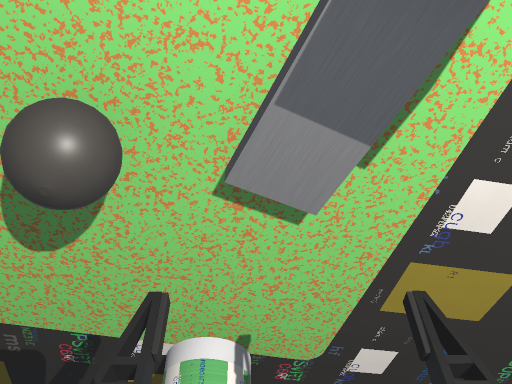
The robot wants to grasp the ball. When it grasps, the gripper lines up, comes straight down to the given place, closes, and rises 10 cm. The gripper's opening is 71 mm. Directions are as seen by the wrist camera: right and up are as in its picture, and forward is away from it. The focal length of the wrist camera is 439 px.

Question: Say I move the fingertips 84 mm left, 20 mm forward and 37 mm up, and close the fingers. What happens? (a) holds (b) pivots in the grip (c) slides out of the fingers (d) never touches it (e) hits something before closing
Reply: c

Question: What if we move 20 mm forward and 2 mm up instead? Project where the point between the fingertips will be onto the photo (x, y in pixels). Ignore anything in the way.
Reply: (282, 278)

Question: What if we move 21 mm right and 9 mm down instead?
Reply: (356, 325)

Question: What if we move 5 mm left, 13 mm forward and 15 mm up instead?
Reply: (268, 241)
